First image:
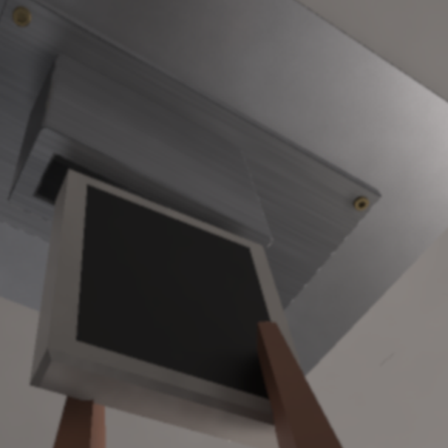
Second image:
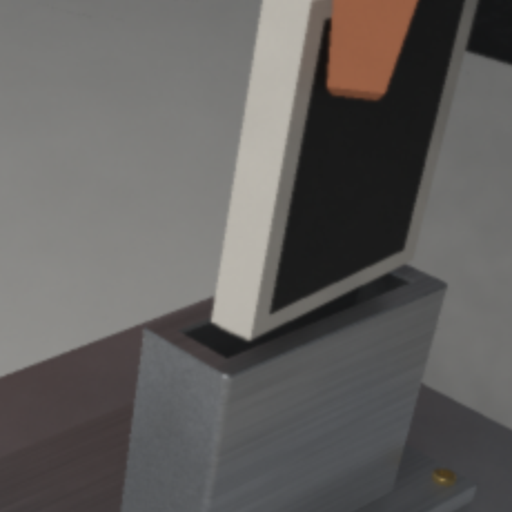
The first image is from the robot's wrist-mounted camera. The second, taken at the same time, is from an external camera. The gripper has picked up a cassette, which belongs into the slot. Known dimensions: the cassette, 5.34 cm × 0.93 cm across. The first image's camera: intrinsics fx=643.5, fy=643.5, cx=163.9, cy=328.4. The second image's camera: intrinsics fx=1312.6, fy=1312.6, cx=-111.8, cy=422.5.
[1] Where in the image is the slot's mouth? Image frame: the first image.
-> (145, 221)
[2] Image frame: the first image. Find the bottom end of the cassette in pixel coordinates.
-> (162, 221)
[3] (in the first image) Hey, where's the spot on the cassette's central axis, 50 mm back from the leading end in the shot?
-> (177, 354)
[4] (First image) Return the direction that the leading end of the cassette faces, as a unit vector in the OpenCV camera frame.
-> [-0.06, -0.64, 0.76]
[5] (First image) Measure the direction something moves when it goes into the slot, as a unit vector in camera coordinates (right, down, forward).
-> [-0.06, -0.64, 0.76]
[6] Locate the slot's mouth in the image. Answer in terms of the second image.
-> (300, 304)
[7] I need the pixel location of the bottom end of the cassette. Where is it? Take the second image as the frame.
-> (315, 295)
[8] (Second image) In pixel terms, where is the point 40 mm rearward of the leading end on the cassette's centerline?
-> (355, 102)
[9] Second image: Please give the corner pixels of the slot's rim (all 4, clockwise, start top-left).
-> (182, 330), (365, 259), (411, 280), (226, 356)
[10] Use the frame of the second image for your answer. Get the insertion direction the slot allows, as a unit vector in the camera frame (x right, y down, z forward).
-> [0.00, 0.83, 0.56]
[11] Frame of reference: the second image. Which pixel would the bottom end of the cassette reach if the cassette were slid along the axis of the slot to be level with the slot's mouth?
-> (310, 316)
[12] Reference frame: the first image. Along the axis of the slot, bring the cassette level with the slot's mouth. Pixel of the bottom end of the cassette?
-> (161, 211)
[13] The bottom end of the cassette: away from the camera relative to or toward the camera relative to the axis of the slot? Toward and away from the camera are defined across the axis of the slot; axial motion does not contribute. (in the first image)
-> Toward
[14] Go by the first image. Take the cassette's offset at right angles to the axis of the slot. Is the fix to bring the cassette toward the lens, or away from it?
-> Away from the lens, 2.5 mm.
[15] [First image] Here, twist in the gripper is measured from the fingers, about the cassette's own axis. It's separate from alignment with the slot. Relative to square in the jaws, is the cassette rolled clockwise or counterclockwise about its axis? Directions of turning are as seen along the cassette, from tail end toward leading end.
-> Clockwise
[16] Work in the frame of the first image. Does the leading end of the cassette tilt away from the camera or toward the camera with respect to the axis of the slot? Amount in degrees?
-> 0°
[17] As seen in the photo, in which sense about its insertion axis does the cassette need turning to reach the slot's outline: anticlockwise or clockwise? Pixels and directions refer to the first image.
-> clockwise
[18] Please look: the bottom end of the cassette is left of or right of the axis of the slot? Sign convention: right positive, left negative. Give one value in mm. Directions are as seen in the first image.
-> 4.5
